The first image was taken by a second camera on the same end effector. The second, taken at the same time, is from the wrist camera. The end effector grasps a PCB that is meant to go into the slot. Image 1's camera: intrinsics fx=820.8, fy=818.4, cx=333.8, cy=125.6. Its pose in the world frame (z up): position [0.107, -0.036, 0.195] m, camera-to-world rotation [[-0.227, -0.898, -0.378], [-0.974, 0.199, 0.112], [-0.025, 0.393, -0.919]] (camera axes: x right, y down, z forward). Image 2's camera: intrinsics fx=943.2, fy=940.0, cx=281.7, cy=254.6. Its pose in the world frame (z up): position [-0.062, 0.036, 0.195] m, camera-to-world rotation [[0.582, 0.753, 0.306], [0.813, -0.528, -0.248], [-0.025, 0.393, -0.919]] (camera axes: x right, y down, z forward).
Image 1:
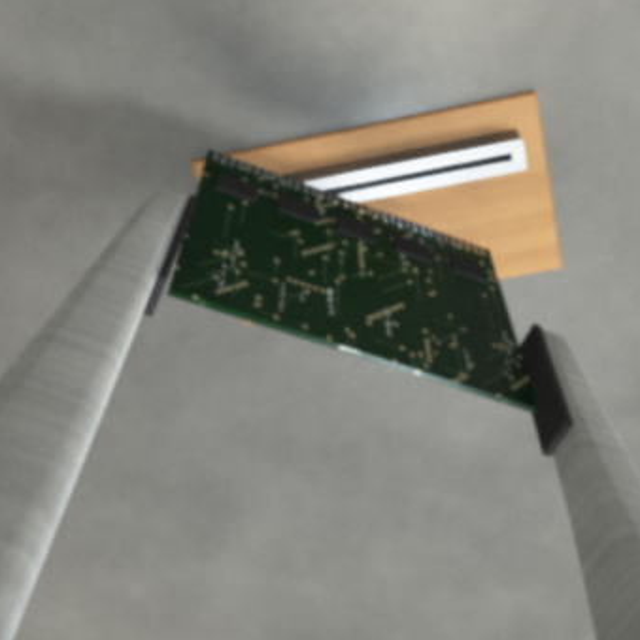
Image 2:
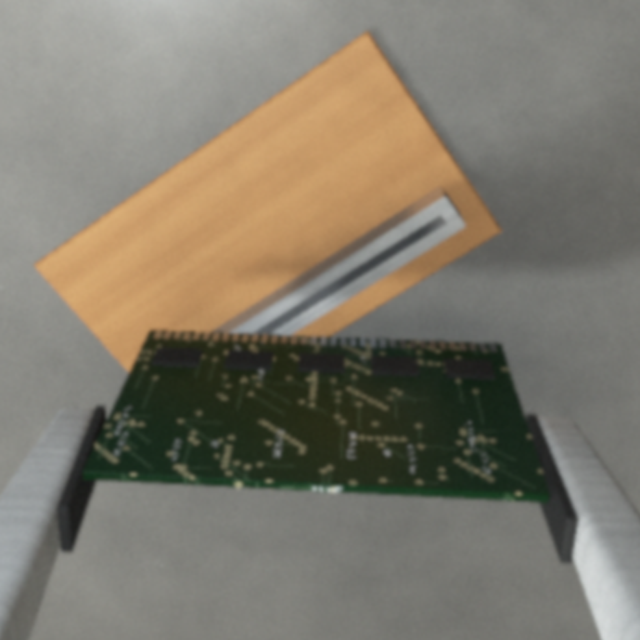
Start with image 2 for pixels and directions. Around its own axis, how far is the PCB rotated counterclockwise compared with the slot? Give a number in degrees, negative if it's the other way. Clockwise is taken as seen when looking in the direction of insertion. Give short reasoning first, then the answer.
Across its leading end, its midline runs from x=156, y=332 to x=493, y=346
Matched to the slot, that would run from x=191, y=419 to x=468, y=251
So it's rolled about 36° clockwise
=> -36

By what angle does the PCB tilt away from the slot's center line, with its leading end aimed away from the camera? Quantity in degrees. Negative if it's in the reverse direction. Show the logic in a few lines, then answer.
If it were straight, the PCB would be seen about 28° from end-on
It's seen about 26° from end-on
Its tail end leans 28 - 26 = 2° towards the camera, so its leading end points away from the camera
=> 2

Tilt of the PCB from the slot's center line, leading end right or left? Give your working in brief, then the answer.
Leading end at x=323, y=339
50 mm back along its center line: x=312, y=480
If it were straight, that would be at x=328, y=490
The difference has a component of 15.2 px left
At about 6.39 px/mm, that's 15.2 / 6.39 = 2.4 mm
Its tail end leans asin(2.4 / 50) = 3° that way, so its leading end points right
=> Right
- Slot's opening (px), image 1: x=368, y=184
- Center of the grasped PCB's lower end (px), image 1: x=352, y=203
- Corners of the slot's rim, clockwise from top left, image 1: x=232, y=207, x=508, y=153, x=510, y=161, x=234, y=214
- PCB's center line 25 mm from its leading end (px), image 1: x=355, y=265
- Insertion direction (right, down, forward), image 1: [0.03, -0.39, 0.92]
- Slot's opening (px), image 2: x=301, y=308
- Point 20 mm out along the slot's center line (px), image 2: x=300, y=352
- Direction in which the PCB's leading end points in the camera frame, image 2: [0.07, -0.36, 0.93]
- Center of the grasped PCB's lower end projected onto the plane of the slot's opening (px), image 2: x=322, y=309
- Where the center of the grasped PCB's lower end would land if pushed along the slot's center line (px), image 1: x=352, y=177

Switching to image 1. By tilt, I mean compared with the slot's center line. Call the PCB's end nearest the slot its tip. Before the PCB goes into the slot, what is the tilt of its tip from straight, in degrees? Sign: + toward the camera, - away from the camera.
+3°

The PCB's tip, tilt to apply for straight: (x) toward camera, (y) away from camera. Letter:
y
